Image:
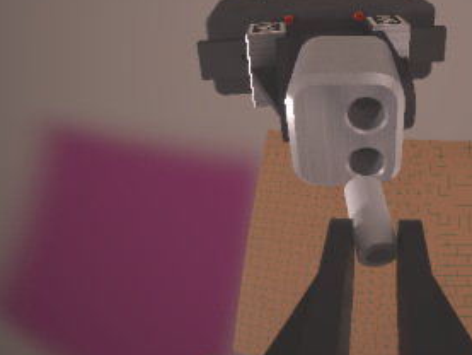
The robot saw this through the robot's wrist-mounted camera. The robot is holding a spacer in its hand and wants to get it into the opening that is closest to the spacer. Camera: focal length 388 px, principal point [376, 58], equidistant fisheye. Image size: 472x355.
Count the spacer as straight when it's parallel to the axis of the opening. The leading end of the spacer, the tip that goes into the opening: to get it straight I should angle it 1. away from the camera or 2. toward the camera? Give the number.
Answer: 1

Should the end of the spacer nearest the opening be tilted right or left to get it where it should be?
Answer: right

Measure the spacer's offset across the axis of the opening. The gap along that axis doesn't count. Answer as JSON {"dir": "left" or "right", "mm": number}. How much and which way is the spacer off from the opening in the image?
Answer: {"dir": "left", "mm": 2}

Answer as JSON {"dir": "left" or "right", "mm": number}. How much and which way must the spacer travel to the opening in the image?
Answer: {"dir": "right", "mm": 2}
